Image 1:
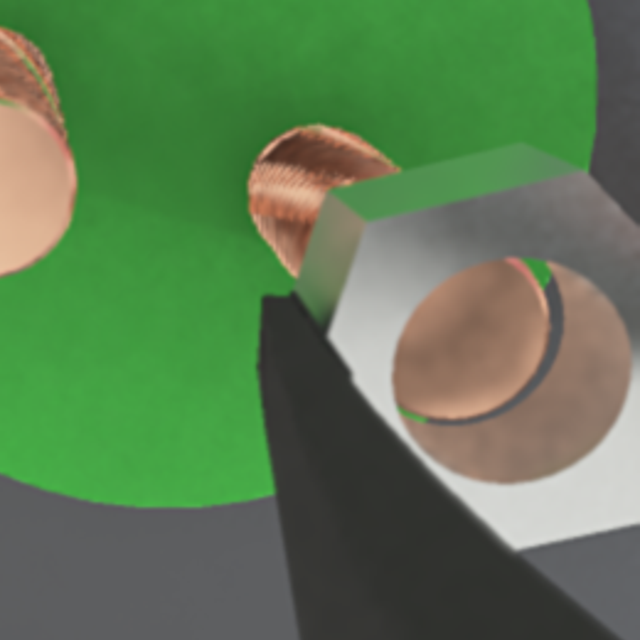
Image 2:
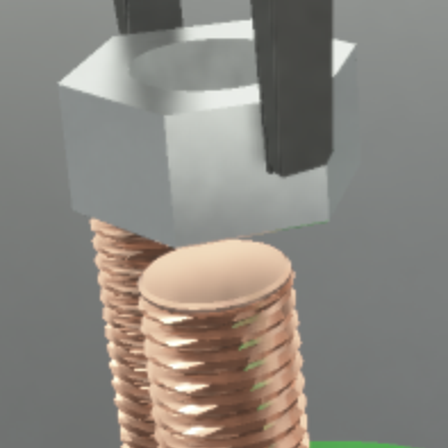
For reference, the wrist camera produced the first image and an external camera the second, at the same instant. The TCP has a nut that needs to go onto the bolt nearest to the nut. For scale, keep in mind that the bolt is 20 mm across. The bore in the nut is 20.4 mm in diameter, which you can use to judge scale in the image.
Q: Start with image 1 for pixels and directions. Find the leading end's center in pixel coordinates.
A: [455, 324]
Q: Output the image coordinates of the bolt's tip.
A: [454, 333]
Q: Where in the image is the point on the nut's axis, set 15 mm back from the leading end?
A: [504, 366]
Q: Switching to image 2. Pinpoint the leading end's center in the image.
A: [222, 187]
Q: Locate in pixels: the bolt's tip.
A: [215, 270]
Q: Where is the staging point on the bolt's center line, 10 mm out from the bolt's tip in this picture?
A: [207, 199]
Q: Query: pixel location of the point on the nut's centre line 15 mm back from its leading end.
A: [214, 78]
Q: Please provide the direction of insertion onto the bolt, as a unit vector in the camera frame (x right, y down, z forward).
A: [0.01, 0.94, 0.35]
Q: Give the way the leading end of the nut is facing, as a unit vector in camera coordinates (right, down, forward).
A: [-0.02, 0.94, 0.35]
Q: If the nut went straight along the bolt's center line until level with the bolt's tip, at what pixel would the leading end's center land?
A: [229, 255]
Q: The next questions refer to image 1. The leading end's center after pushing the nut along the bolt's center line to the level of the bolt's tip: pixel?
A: [430, 299]
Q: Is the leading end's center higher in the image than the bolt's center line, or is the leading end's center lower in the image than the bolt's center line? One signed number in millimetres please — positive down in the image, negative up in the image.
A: -4
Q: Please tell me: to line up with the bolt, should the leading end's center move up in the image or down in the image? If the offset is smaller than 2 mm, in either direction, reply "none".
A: down
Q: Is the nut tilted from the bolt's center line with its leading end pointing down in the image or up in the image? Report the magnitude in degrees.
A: down, 1.0°
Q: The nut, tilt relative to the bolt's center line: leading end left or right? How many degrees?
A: left, 1.1°
